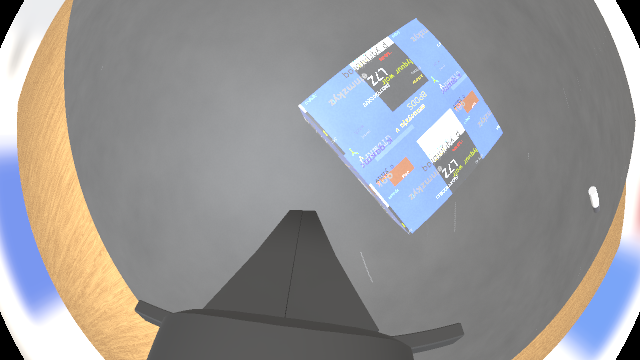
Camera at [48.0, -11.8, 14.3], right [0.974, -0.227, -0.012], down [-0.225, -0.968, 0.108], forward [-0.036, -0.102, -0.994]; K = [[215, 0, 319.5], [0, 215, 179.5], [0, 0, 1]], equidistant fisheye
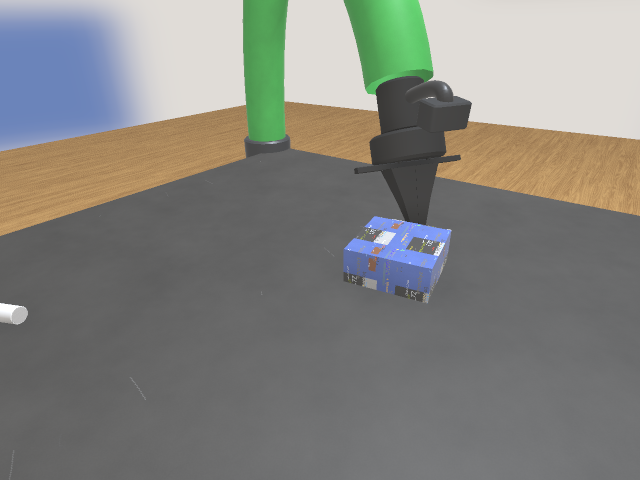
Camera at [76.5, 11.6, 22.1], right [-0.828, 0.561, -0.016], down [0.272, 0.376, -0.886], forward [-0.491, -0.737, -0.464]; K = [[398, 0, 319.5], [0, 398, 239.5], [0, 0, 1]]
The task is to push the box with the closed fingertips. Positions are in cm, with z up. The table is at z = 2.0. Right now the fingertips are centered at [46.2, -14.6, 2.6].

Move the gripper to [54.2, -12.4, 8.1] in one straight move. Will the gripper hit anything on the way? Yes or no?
Yes

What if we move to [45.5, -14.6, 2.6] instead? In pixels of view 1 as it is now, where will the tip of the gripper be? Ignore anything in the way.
[290, 216]
